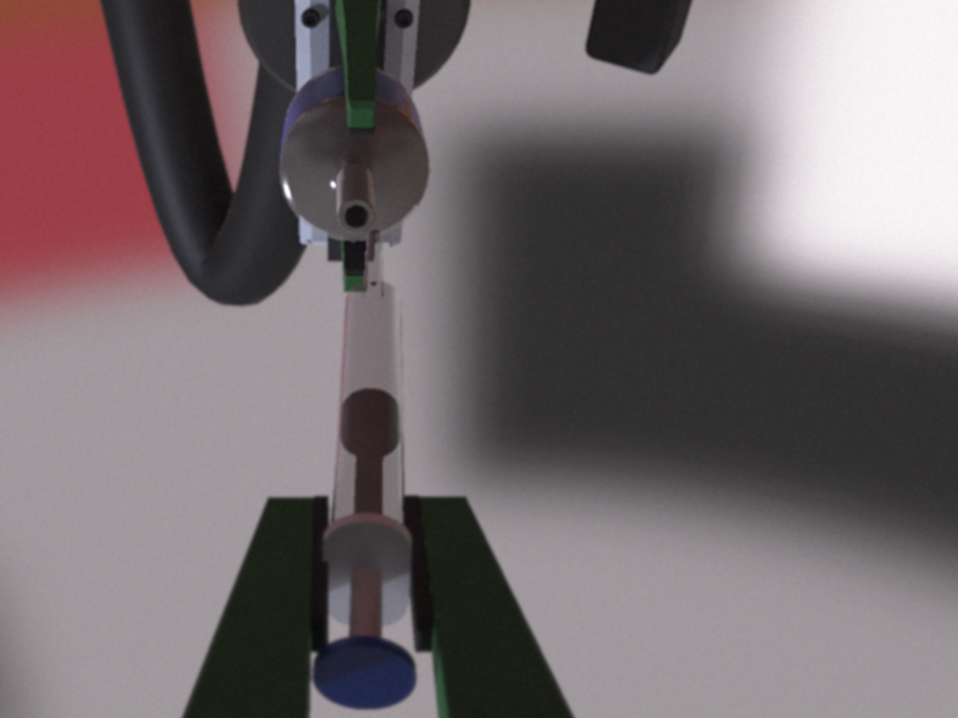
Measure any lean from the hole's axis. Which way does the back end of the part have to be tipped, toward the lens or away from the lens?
Toward the lens
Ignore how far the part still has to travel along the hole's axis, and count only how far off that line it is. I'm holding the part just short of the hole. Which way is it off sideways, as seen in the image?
Right.
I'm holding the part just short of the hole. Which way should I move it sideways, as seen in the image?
Left.
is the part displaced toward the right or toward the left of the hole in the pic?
toward the right
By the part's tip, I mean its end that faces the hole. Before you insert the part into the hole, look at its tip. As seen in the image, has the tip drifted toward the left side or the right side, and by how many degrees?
The right side, 3 degrees
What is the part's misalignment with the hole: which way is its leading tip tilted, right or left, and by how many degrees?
Right, 3 degrees
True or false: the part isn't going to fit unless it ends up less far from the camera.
False
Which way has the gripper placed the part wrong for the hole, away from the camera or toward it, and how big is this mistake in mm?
Toward the camera, 4.2 mm.
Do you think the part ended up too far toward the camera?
Yes
